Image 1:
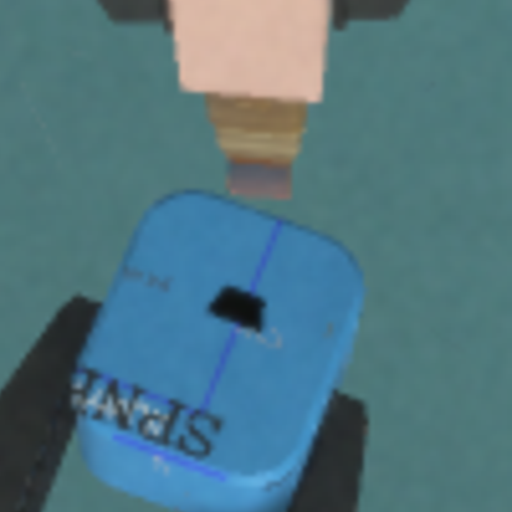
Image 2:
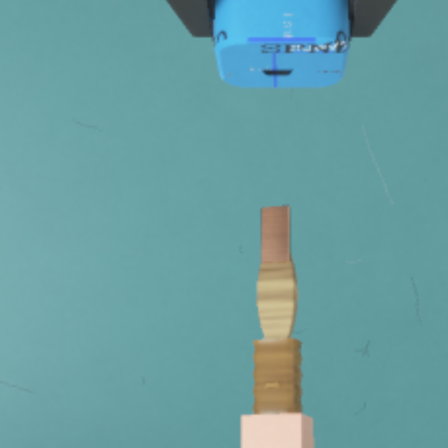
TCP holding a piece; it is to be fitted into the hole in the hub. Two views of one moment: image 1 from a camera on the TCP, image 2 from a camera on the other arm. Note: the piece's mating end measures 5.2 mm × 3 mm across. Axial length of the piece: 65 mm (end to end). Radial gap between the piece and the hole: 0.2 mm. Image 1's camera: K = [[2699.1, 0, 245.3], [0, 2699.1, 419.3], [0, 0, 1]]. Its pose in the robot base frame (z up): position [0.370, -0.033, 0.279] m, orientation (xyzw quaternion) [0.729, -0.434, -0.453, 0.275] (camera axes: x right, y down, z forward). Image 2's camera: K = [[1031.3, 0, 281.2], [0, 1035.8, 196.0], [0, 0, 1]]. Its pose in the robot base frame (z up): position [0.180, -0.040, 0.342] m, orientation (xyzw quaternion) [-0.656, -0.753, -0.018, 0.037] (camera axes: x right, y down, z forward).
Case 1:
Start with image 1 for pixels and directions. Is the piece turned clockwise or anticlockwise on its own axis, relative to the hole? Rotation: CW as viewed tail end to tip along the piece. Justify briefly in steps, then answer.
Across its tip, its midline runs from (231, 177) to (291, 183)
Matched to the hole, that would run from (232, 170) to (290, 190)
So it's rolled about 15° anticlockwise
So: anticlockwise

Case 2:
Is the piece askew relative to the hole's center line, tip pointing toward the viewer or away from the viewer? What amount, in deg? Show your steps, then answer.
Tip at (261, 180)
30 mm back along its center line: (257, 65)
If it were straight, that would be at (277, 21)
The difference has a component of 44.1 px toward the viewer
At about 12.61 px/mm, that's 44.1 / 12.61 = 3.5 mm
Its tail end leans asin(3.5 / 30) = 7° that way, so its tip points away from the viewer
So: away, 7 degrees

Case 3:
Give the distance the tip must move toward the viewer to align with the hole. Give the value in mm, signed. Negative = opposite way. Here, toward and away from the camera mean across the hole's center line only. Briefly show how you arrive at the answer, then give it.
Image 1: tip at (261, 180), hole at (239, 307)
Image 2: tip at (277, 208), hole at (277, 72)
Let g be the gap along the axis, d the offset away from image 1's camera, and s the offset to the right in image 1
s ≈ 0.9 mm
In image 1 it looks 10.6 mm out along the axis: 0.34 g + 0.94 d = 10.6
In image 2 it looks 23.2 mm out along the axis: 0.95 g + 0.29 d + 0.08 s = 23.2
Solving: g = 23.5 mm, d = 2.8 mm
So: 2.8

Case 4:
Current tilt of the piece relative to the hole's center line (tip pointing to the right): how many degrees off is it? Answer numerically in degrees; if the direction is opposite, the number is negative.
2

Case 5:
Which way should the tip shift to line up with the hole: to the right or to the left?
left

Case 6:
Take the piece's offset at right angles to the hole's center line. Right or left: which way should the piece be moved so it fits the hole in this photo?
left
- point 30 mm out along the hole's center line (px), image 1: (250, 180)
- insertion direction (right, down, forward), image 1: [-0.03, 0.30, 0.95]
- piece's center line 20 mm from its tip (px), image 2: (277, 324)
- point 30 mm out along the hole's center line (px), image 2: (277, 244)
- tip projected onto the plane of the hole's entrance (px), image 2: (277, 77)
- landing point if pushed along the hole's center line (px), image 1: (251, 279)
